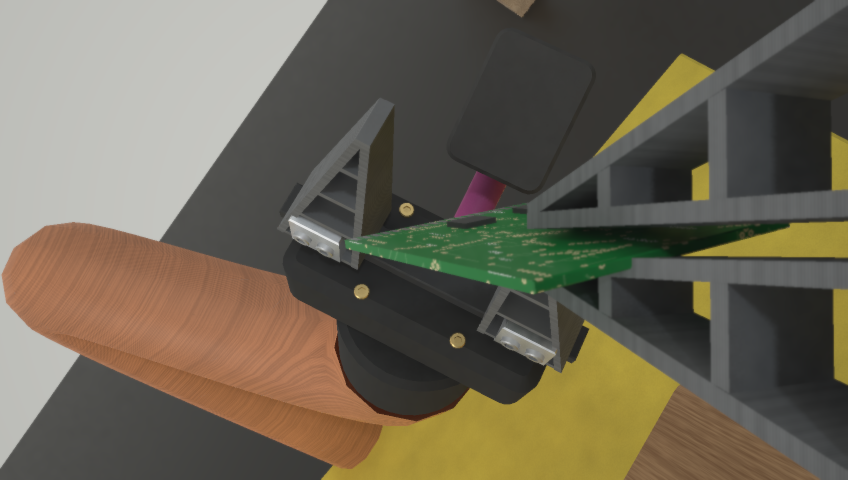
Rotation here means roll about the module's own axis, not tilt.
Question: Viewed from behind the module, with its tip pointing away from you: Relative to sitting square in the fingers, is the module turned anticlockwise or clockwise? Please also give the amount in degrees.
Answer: 11° anticlockwise

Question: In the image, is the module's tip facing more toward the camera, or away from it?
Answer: away

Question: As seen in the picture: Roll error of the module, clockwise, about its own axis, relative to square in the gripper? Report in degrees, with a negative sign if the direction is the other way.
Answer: -11

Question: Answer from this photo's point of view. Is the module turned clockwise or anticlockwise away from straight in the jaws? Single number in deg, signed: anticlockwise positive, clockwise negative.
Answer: 11

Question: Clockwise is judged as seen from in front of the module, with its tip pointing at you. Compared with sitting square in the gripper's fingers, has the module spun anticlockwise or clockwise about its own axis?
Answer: clockwise
